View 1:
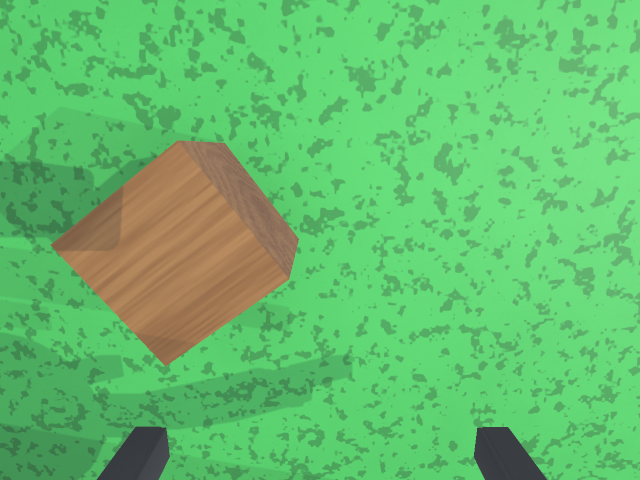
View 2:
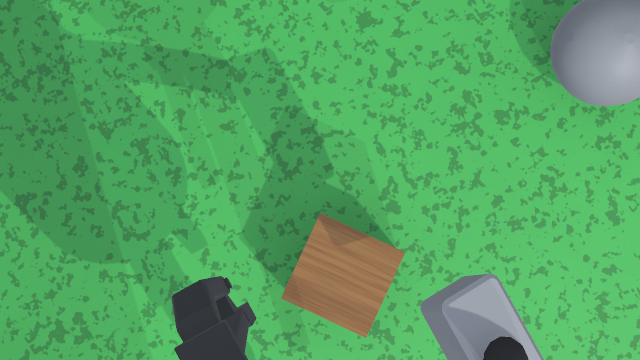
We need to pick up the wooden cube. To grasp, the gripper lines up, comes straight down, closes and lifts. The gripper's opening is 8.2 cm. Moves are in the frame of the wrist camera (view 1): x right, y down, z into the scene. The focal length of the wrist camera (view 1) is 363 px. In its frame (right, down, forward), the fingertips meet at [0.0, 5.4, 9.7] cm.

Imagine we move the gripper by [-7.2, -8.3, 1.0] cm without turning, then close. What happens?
A finger hits the wooden cube on the way in.
